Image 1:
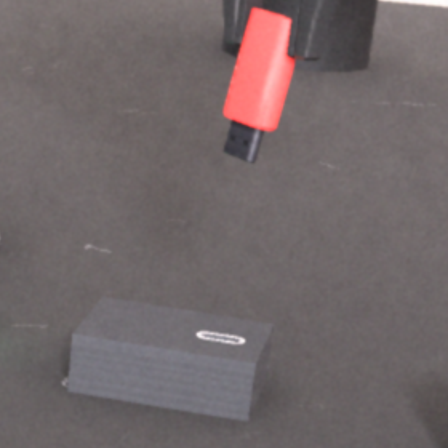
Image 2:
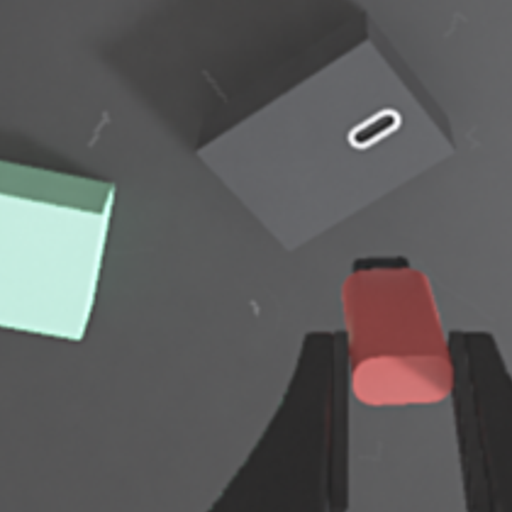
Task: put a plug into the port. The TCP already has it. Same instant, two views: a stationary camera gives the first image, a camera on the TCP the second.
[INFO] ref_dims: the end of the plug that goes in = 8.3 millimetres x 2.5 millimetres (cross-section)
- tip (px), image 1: (238, 157)
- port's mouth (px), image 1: (220, 337)
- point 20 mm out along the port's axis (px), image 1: (232, 244)
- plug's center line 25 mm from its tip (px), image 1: (274, 31)
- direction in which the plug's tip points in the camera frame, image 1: [-0.26, 0.90, 0.35]
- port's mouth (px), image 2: (374, 129)
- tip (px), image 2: (380, 264)
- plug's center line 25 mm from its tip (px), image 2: (400, 364)
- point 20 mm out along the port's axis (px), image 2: (380, 192)
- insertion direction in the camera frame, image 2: [-0.03, -0.45, 0.89]
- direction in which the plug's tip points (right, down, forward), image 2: [-0.07, -0.28, 0.96]
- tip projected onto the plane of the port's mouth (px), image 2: (369, 130)
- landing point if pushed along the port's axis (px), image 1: (216, 336)

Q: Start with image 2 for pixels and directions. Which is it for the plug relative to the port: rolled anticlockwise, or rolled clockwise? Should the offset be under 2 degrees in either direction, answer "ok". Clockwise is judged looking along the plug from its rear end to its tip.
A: clockwise

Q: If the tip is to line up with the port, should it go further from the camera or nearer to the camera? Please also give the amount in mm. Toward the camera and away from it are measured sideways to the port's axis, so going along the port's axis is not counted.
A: nearer, 0.2 mm

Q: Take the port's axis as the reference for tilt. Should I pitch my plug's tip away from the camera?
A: No.

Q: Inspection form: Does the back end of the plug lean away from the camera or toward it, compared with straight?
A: The back end leans 10.5° toward the camera.

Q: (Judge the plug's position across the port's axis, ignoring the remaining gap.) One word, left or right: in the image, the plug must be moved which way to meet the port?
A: right

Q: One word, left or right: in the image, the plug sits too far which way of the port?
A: left

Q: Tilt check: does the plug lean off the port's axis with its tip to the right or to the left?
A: left

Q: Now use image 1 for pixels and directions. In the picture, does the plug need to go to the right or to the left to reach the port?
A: It needs to go to the right.

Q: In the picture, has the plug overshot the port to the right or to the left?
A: It has overshot to the left.
